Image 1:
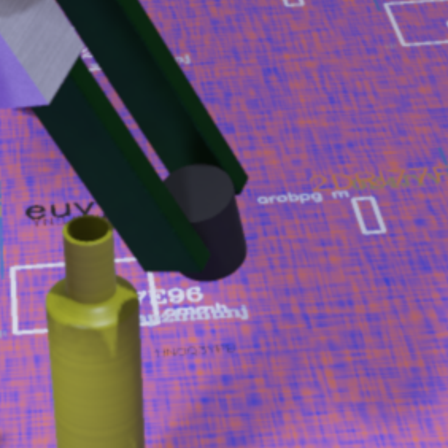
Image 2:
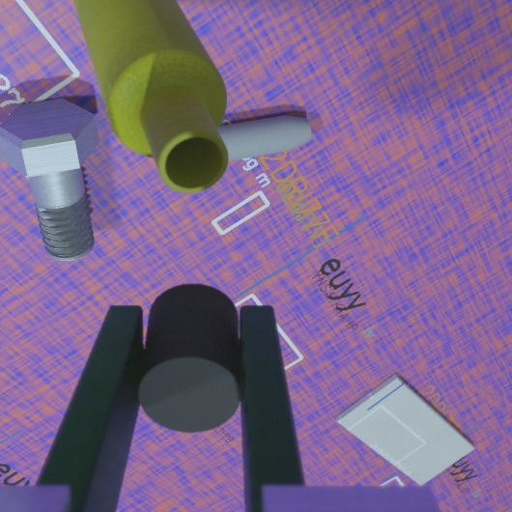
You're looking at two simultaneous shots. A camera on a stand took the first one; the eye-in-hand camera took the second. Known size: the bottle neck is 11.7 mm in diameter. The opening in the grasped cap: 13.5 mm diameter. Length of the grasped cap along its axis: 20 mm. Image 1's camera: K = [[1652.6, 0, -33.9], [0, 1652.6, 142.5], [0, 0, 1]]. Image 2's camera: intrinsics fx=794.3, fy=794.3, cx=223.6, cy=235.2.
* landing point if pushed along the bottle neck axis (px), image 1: x=210, y=265
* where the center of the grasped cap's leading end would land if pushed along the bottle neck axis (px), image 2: x=189, y=307
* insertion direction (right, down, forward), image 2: [-0.25, -0.57, 0.78]

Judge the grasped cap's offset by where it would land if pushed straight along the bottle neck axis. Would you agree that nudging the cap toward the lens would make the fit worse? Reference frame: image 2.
No

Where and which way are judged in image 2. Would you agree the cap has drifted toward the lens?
No
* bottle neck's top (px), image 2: x=194, y=163
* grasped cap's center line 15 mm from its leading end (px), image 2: x=190, y=375
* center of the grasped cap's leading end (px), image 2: x=193, y=319
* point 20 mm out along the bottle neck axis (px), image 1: x=83, y=156
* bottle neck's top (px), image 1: x=87, y=229

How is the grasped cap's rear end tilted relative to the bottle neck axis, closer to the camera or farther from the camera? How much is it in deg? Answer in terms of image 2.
closer, 8°

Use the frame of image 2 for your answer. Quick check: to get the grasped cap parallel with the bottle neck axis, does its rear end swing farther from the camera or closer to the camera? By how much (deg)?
farther, 8°
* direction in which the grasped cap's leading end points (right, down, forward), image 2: [0.00, -0.53, 0.85]
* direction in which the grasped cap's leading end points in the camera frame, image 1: [0.27, 0.69, 0.68]

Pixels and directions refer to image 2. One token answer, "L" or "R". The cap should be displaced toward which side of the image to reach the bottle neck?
R

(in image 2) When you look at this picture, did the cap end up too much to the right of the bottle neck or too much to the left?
left
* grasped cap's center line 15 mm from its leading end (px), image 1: x=198, y=208
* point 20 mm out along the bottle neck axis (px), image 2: x=225, y=233

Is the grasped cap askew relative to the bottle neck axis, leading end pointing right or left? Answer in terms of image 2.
right

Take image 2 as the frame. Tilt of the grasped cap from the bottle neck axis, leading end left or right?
right
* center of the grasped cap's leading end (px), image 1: x=210, y=253
